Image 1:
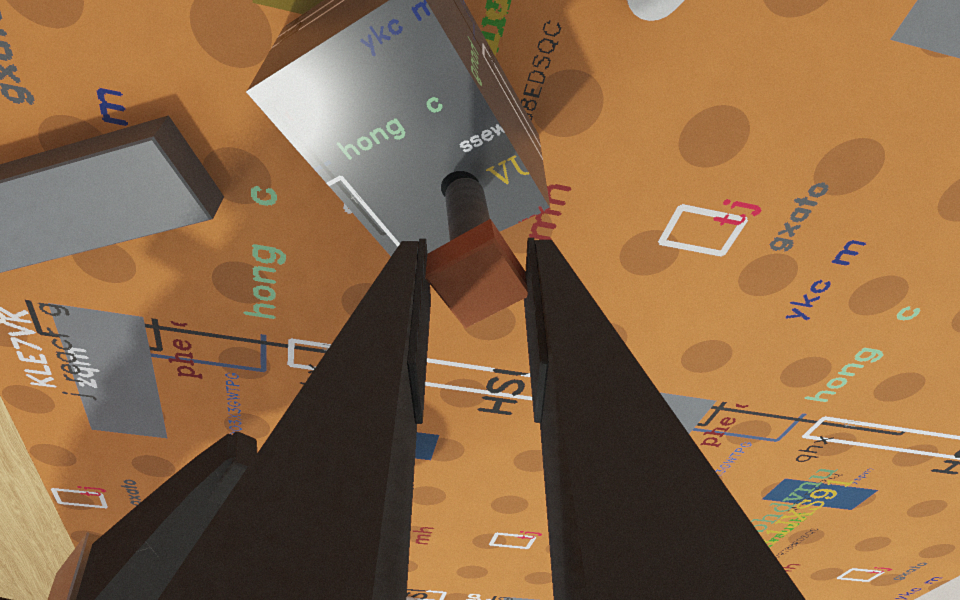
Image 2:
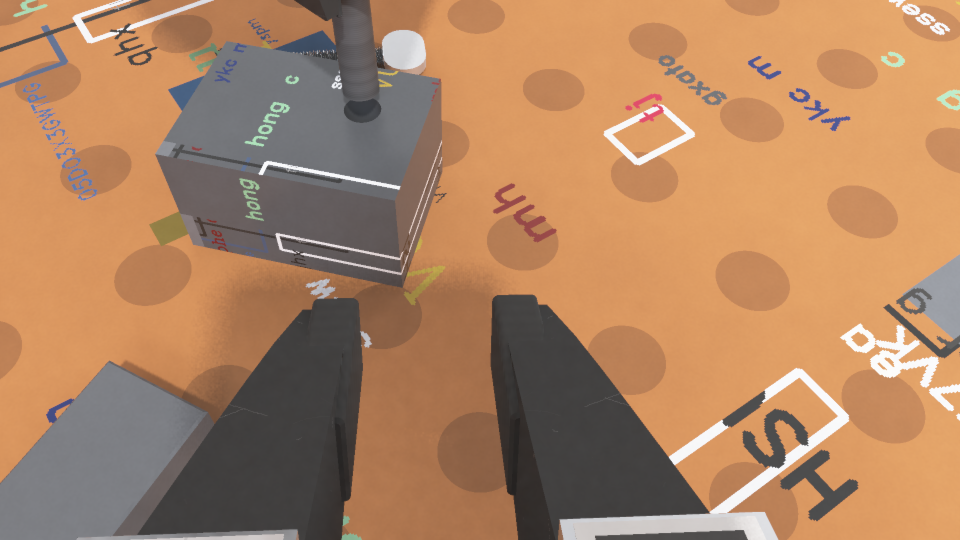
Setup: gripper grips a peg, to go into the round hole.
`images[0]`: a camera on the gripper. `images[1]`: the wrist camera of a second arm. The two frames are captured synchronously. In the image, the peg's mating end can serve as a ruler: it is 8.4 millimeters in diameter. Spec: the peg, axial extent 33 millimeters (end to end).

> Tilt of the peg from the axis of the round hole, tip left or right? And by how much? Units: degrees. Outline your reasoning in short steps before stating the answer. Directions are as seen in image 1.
Tip at (464, 195)
30 mm back along its center line: (477, 275)
If it were straight, that would be at (463, 292)
The difference has a component of 13.7 px right
At about 5.67 px/mm, that's 13.7 / 5.67 = 2.4 mm
Its tail end leans asin(2.4 / 30) = 5° that way, so its tip points left
Answer: left, 5°

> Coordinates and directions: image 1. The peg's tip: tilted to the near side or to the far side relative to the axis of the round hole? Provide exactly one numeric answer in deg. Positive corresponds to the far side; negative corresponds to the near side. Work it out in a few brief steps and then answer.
If it were straight, the peg would be seen about 35° from end-on
It's seen about 28° from end-on
Its tail end leans 35 - 28 = 7° to the near side, so its tip points to the far side
Answer: +7

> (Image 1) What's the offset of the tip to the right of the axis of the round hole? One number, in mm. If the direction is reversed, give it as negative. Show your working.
Tip at (464, 195), round hole at (460, 187)
Gap along the axis ≈ 4.5 mm
Pushed straight in, it lands at (465, 184)
Its miss has a component of 4.5 px right
Scale that way ≈ 4.58 px/mm
Offset = 4.5 / 4.58 = 1.0 mm
Answer: +1.0

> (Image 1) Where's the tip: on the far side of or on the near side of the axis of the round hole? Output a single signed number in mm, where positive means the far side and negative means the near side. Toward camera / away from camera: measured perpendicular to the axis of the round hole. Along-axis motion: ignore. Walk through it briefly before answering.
Image 1: tip at (464, 195), round hole at (460, 187)
Image 2: tip at (361, 90), round hole at (362, 109)
Let g be the gap along the axis, d the offset away from image 1's camera, and s the offset to the right in image 1
s ≈ 1.0 mm
In image 1 it looks 1.7 mm out along the axis: 0.56 g + 0.83 d - 0.01 s = 1.7
In image 2 it looks 4.2 mm out along the axis: 0.73 g - 0.55 d + 0.4 s = 4.2
Solving: g = 4.5 mm, d = -1.0 mm
Answer: -1.0

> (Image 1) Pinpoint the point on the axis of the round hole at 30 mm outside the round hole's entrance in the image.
(458, 280)

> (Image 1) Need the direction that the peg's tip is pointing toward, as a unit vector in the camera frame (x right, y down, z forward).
[-0.09, -0.60, 0.80]

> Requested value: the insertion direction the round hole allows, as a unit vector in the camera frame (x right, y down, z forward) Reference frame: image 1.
[-0.01, -0.70, 0.72]

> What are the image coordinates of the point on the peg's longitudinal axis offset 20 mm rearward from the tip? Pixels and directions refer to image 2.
(350, 9)

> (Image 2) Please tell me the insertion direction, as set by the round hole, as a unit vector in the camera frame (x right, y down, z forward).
[-0.03, 0.58, 0.81]

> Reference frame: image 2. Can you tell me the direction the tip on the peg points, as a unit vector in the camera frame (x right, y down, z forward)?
[0.01, 0.70, 0.72]

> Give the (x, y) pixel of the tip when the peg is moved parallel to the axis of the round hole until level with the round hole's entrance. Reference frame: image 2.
(362, 105)
